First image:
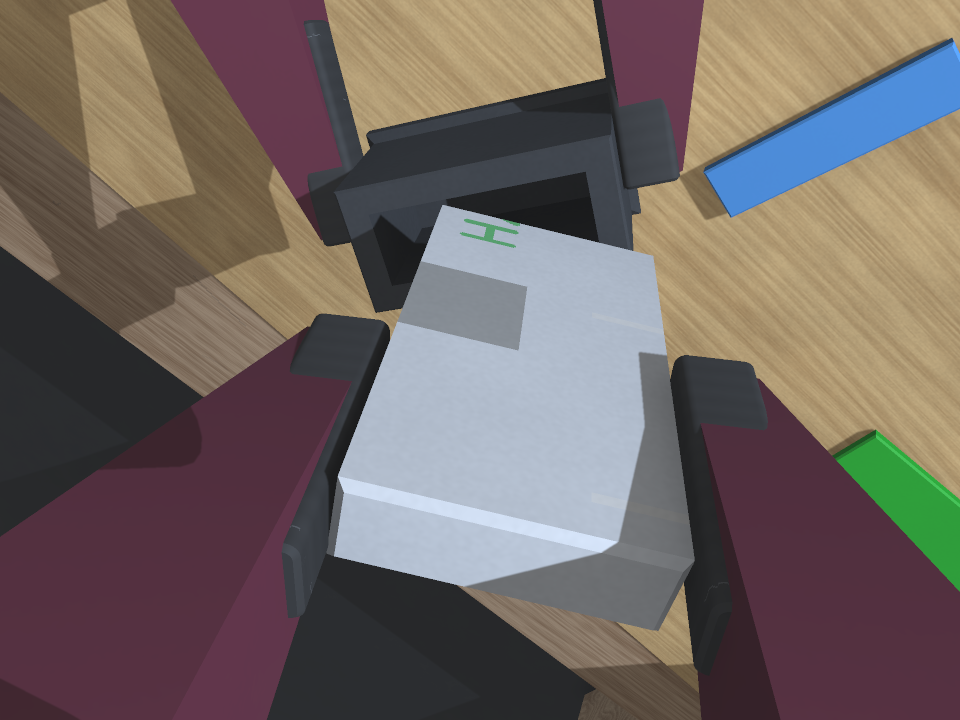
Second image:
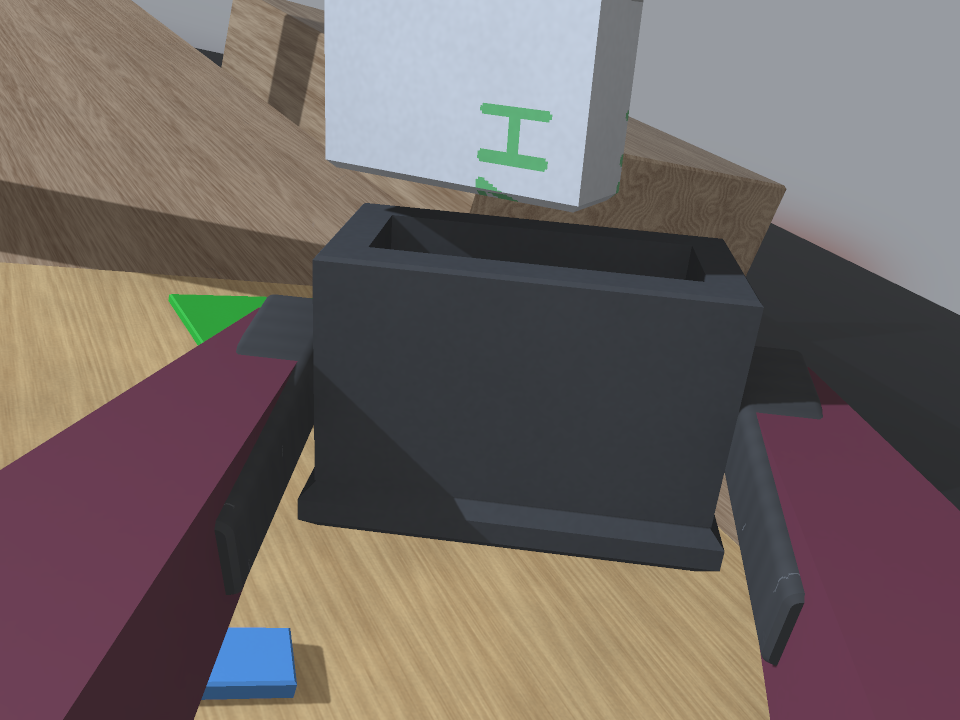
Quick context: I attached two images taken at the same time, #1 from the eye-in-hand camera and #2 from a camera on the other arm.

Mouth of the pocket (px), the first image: (483, 231)
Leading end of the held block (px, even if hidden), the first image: (540, 257)
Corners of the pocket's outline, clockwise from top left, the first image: (368, 214), (585, 171), (600, 249), (392, 285)
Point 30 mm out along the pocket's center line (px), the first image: (450, 326)
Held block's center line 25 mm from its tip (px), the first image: (529, 348)
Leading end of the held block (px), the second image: (466, 183)
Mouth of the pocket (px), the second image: (538, 246)
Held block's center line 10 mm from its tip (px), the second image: (471, 85)
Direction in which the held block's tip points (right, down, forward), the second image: [-0.06, 0.92, 0.39]
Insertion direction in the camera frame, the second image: [-0.08, 0.90, 0.43]
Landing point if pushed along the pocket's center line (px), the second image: (462, 228)
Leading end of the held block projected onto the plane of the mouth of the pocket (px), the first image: (542, 243)
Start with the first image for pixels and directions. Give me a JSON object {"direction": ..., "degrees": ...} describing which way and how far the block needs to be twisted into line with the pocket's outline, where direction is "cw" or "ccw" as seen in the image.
{"direction": "ccw", "degrees": 26.3}
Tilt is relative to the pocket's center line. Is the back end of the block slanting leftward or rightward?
It slants rightward.
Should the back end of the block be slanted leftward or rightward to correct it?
It should be slanted leftward.
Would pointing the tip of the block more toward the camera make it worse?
Yes
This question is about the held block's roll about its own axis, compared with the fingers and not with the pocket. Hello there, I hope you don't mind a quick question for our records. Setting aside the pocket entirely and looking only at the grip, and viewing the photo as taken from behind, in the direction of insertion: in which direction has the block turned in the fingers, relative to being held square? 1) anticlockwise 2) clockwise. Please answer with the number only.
2
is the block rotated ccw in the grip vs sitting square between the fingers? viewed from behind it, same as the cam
no
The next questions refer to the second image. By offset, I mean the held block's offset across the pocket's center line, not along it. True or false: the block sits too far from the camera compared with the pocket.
True
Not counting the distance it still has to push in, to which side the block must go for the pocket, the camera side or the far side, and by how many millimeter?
To the camera side, 4 mm.
